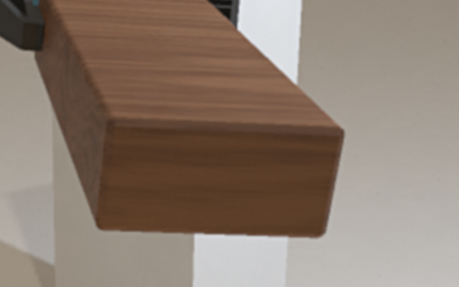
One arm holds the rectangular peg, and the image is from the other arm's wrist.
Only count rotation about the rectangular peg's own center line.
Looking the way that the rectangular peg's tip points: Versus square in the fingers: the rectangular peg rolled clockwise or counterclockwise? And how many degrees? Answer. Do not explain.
1° clockwise

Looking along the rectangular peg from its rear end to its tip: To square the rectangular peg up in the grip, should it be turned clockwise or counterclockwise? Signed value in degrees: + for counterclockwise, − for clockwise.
+1
